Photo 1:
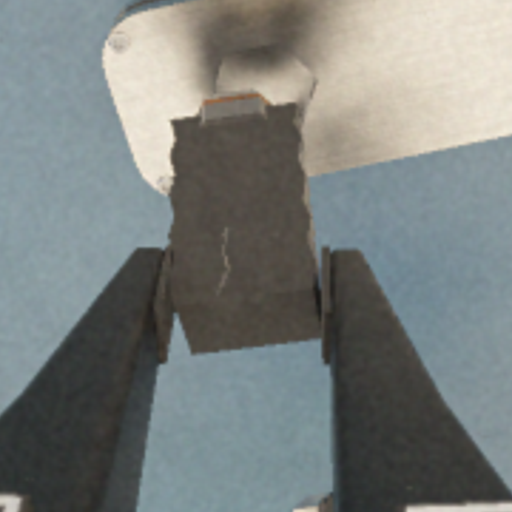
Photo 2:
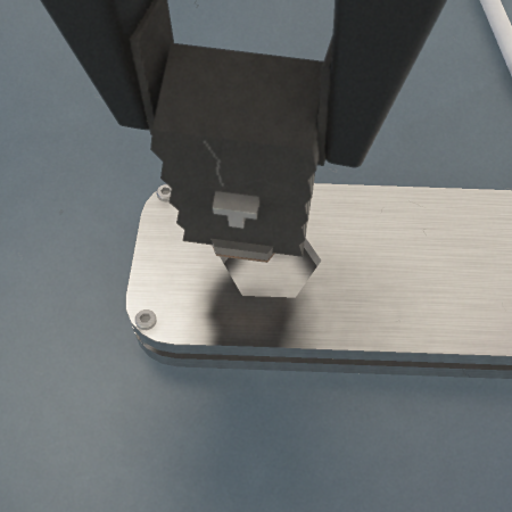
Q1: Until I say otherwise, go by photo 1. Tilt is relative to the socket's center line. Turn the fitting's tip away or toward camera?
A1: away
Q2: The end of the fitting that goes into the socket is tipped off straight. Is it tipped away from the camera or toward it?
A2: toward
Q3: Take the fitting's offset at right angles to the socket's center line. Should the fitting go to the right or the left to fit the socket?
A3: It should go to the right.
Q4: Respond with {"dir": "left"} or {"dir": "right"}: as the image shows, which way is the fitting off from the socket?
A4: {"dir": "left"}
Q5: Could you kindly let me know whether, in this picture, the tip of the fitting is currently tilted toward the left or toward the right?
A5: The tip is tilted toward the left.
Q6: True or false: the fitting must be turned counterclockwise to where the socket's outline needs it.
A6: True
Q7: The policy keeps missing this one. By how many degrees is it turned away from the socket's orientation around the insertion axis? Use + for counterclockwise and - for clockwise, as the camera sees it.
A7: -6°
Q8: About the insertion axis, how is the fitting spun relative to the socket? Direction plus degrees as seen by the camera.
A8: CW 6°
